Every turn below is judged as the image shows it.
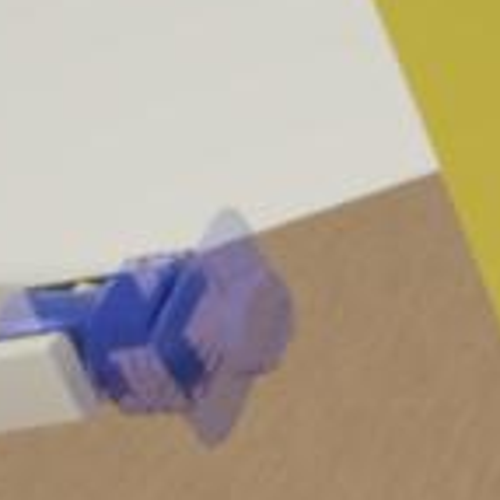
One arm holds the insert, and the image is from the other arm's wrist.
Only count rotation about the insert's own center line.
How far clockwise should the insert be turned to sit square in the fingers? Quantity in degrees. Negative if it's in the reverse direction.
15
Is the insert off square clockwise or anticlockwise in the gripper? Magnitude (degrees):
Anticlockwise, 15°
